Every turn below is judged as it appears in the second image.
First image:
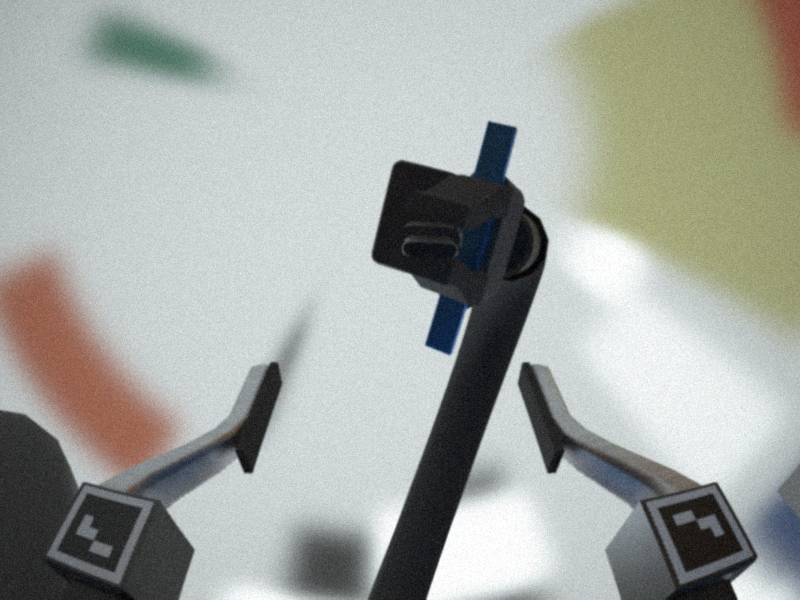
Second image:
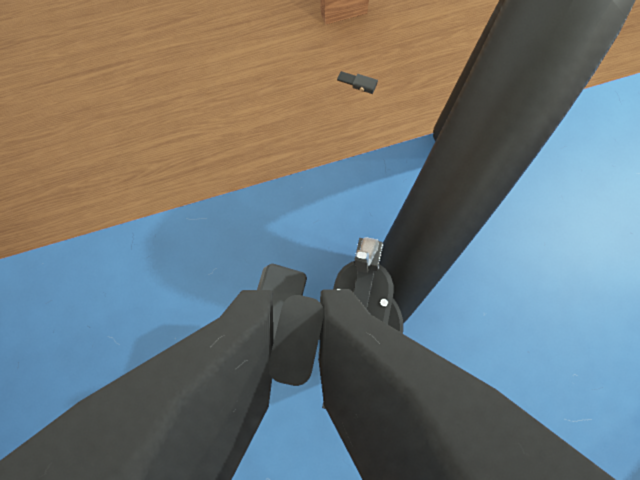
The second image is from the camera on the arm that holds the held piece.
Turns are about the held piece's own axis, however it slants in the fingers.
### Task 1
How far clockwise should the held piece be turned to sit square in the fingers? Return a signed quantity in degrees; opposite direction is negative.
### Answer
-13
